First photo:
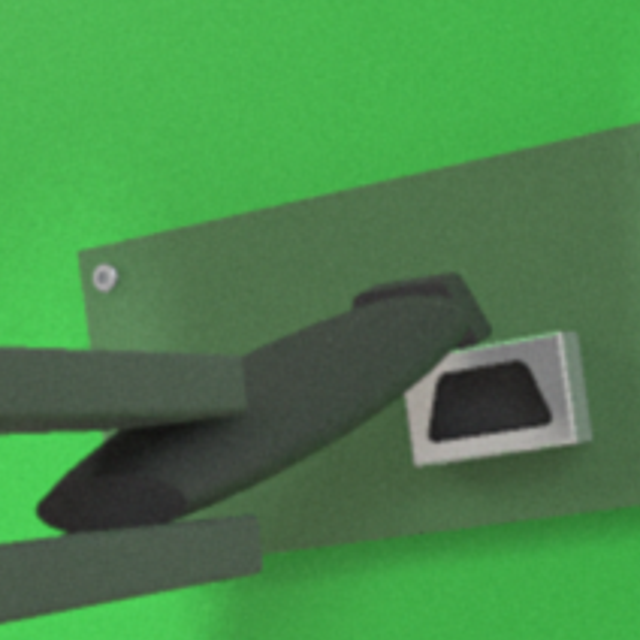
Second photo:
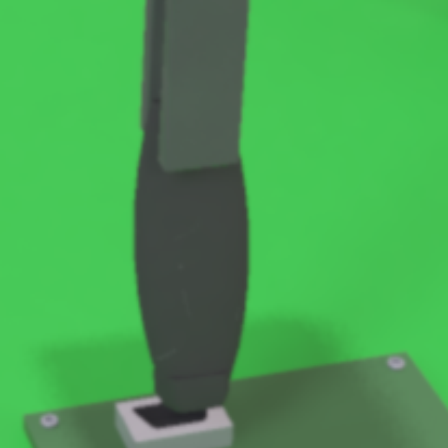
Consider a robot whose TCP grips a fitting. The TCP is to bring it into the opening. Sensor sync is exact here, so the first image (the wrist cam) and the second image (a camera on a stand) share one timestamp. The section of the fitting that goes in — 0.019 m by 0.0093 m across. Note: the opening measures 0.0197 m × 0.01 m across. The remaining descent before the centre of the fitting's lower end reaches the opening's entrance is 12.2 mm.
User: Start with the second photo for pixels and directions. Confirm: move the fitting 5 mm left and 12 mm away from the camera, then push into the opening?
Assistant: Not yet. Tilt the fitting's rear end 5° right and 17° toward the camera, pivoting on its leading end. Turn it 2° counterclockwise, as seen from its rear end. Then make that move, and guide it straight in.
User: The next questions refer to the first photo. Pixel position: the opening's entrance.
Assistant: [485, 400]
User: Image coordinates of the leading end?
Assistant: [432, 305]
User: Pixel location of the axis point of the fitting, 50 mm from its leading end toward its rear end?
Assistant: [246, 421]
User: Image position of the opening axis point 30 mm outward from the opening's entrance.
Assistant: [387, 401]
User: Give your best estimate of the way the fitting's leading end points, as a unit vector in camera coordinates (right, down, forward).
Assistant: [0.35, -0.33, 0.88]
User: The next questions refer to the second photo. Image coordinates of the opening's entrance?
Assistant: [174, 413]
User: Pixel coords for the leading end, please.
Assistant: [196, 404]
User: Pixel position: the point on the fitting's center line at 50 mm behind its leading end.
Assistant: [190, 203]
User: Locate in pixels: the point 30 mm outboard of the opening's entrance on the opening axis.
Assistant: [179, 313]
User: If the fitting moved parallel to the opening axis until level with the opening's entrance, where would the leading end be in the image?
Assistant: [193, 445]
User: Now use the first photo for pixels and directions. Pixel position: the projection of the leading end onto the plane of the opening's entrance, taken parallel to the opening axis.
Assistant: [469, 309]
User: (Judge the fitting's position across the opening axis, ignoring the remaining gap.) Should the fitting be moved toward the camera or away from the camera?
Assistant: toward the camera
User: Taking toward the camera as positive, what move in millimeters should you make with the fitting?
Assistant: 3 mm
